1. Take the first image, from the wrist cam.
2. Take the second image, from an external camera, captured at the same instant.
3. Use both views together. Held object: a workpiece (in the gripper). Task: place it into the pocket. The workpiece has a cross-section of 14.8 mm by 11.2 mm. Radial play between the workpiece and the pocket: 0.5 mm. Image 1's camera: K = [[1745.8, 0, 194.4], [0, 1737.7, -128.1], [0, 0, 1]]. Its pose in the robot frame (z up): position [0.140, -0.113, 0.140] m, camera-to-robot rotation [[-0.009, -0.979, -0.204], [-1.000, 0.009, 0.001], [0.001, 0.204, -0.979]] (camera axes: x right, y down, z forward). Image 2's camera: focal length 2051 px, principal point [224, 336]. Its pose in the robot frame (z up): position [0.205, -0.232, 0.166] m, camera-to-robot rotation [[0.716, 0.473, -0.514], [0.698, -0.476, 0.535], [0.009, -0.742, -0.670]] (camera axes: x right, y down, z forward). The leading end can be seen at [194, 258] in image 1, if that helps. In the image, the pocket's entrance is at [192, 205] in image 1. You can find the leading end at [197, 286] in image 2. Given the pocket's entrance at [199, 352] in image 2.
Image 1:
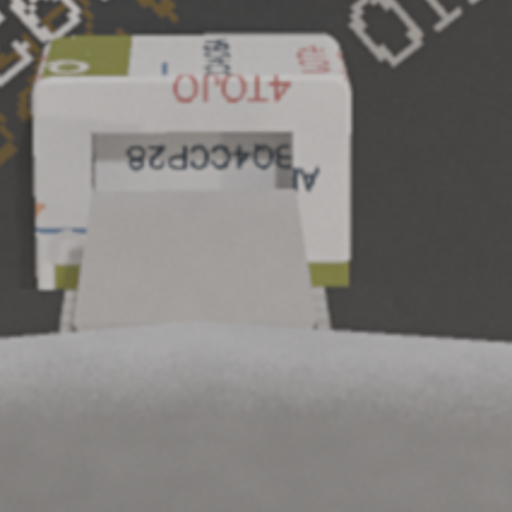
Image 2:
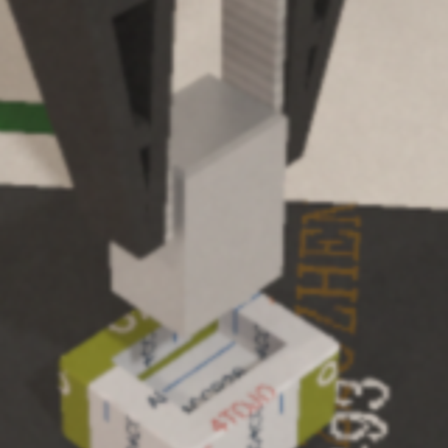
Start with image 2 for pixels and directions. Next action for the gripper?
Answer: It's lined up and straight, so slide it straight in.
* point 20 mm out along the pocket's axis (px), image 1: [192, 320]
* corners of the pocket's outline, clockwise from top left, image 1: [90, 132], [293, 131], [292, 275], [93, 277]
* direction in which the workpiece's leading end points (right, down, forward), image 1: [0.00, -0.20, 0.98]
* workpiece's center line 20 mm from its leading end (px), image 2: [197, 138]
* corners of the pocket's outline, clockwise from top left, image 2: [110, 359], [210, 293], [288, 344], [188, 414]
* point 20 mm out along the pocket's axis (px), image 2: [199, 211]
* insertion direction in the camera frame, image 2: [-0.01, 0.74, 0.67]
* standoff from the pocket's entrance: 9.5 mm
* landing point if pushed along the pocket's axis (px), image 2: [197, 351]
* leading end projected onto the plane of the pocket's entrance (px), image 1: [194, 207]
